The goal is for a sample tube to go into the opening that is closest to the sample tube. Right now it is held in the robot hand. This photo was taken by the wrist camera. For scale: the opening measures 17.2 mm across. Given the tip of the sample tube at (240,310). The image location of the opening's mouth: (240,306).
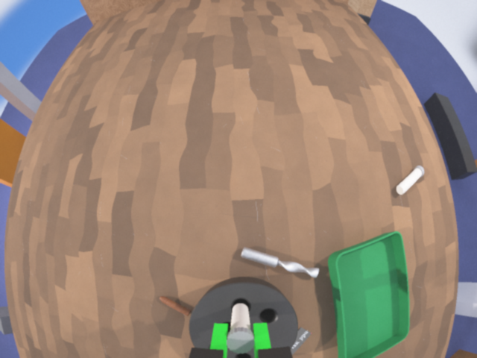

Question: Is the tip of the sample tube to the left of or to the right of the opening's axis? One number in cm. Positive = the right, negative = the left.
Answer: -0.03
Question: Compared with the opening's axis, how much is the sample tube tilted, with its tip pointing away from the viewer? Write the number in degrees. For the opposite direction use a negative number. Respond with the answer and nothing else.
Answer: -1
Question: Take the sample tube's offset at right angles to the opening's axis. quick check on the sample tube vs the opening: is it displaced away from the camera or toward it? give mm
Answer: away from the camera, 3.5 mm
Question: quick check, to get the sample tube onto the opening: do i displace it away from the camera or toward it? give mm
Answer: toward the camera, 3.5 mm
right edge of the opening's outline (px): (249,307)
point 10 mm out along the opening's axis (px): (240,309)
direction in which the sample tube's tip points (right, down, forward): [0.02, 0.31, 0.95]
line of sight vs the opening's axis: 18 degrees
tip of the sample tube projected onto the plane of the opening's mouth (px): (240,309)
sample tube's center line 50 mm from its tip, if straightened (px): (238,329)
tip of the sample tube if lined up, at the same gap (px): (240,306)
